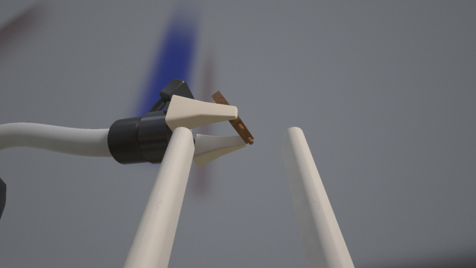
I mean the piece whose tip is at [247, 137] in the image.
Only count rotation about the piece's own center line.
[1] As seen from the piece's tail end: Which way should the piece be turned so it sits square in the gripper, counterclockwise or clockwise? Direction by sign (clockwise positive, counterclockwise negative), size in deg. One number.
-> -11
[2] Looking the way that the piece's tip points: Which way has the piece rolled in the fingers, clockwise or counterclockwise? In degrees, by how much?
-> Clockwise, 11°
